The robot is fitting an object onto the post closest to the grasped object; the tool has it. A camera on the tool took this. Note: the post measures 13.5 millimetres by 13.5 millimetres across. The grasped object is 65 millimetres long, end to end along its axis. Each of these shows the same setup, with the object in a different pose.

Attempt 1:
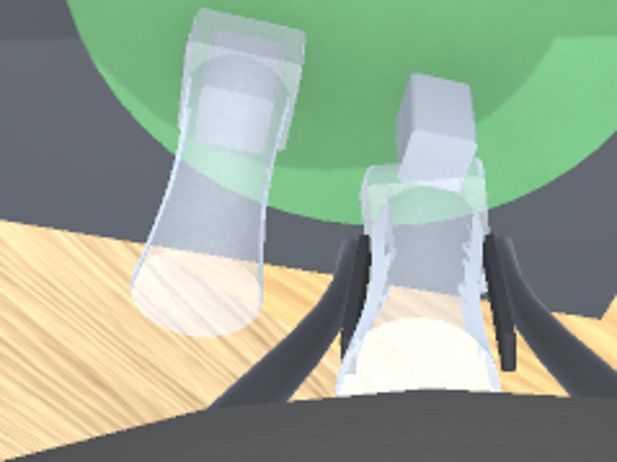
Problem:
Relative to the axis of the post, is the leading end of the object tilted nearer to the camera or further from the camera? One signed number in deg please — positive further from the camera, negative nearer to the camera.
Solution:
24
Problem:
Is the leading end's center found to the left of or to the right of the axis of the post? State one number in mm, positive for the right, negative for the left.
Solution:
-2
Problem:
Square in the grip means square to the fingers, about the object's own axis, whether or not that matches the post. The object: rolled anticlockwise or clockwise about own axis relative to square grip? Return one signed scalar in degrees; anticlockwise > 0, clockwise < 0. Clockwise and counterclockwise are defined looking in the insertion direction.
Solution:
4
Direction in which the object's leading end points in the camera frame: [0.02, -0.35, 0.94]
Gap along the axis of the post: 15 mm

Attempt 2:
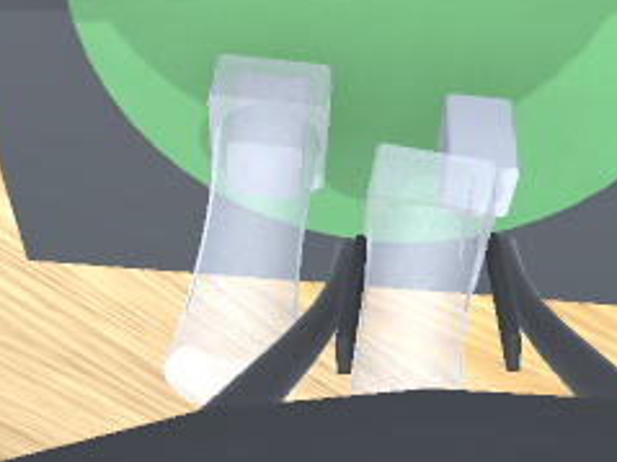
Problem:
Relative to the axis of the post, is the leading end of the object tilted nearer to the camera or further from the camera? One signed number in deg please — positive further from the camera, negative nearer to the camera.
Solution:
1
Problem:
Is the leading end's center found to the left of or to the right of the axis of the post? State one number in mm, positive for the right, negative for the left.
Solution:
-9
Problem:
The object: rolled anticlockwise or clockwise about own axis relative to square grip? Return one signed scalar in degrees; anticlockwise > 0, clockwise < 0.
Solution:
-9
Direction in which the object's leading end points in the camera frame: [0.09, -0.73, 0.68]
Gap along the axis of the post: 4 mm

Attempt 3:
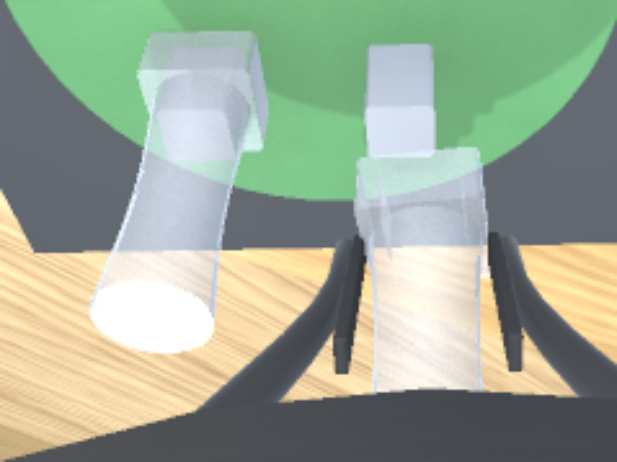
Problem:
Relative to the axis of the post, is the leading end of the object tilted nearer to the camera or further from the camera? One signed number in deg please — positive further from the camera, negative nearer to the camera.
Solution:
0
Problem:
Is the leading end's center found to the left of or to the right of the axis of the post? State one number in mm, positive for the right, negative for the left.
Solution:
5
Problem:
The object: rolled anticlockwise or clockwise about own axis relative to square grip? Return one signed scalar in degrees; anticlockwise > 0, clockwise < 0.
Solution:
7
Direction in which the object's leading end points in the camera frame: [-0.02, -0.74, 0.67]
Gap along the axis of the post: 17 mm

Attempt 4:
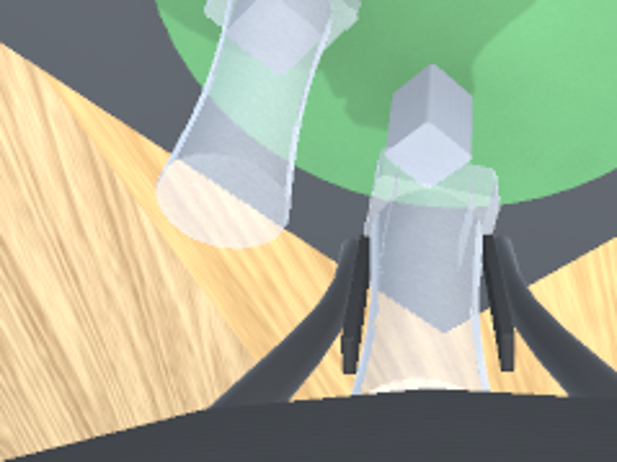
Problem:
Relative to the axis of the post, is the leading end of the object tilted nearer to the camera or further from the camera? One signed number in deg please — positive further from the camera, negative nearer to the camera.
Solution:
18
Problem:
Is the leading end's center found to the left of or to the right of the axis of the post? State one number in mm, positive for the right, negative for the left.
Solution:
1
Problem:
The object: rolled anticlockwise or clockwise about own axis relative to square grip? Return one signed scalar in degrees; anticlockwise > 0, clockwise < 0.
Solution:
-13
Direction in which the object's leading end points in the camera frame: [0.01, -0.47, 0.88]
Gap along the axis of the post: 20 mm

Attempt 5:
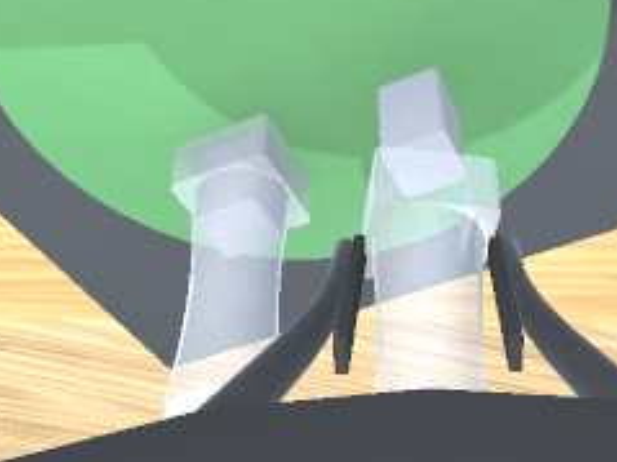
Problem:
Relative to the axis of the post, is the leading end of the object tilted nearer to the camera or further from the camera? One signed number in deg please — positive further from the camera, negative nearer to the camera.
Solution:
-1
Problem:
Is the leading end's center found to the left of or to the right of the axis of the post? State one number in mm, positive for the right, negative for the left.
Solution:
0
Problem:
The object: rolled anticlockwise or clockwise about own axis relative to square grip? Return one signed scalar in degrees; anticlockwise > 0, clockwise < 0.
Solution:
-10
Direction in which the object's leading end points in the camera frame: [-0.02, -0.74, 0.67]
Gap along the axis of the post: 9 mm

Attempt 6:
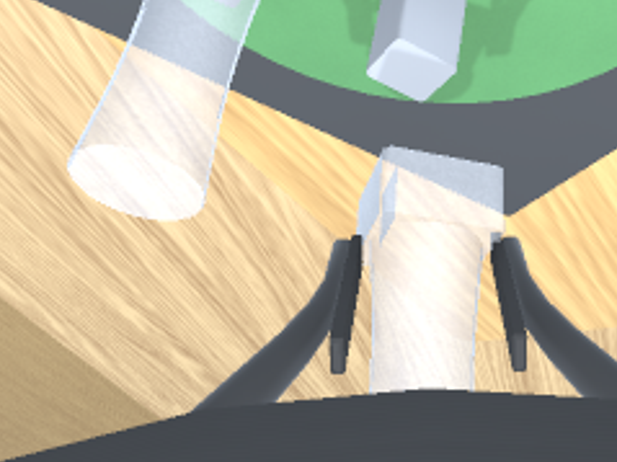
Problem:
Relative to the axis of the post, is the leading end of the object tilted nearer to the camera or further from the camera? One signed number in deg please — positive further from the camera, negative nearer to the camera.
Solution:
-2
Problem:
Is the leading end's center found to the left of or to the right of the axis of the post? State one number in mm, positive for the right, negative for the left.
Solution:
7
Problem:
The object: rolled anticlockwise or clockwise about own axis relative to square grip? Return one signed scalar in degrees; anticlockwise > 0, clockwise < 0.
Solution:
-17
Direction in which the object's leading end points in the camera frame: [0.03, -0.89, 0.46]
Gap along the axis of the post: 23 mm

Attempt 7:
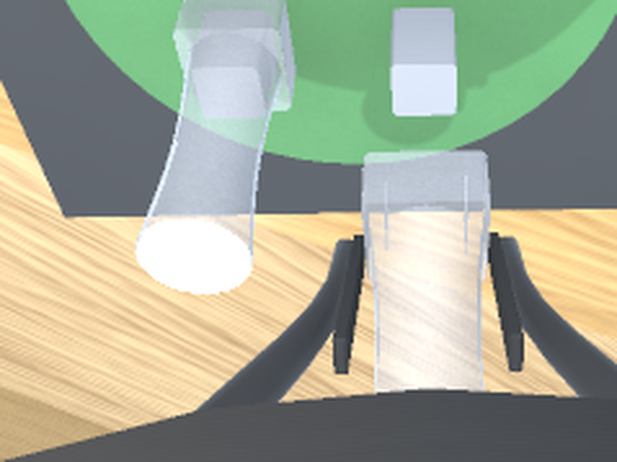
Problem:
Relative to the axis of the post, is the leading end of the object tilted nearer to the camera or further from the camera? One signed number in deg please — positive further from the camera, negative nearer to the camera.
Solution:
0
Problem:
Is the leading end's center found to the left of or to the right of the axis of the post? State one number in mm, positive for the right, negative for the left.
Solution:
0
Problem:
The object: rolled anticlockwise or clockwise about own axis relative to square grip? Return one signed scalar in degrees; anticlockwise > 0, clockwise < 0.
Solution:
0
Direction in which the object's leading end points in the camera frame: [-0.02, -0.74, 0.67]
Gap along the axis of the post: 30 mm

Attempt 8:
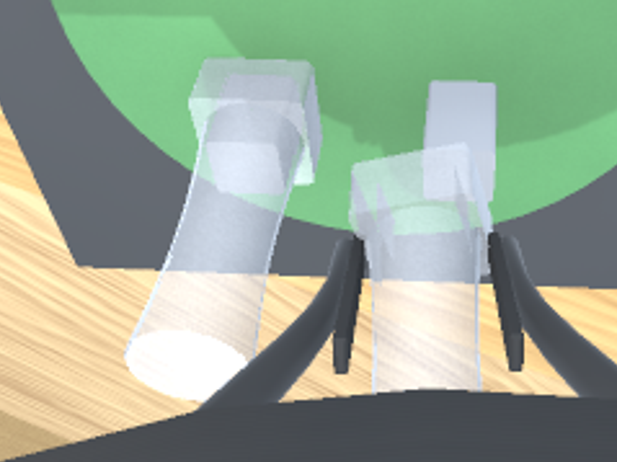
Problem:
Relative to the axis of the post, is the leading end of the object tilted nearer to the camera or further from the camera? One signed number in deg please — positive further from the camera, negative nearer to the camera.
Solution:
0
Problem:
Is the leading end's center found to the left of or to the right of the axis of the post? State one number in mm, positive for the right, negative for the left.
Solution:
-6
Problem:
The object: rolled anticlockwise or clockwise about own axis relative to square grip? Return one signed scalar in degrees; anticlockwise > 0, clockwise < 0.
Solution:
14
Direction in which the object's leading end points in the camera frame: [-0.02, -0.74, 0.67]
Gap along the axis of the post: 5 mm
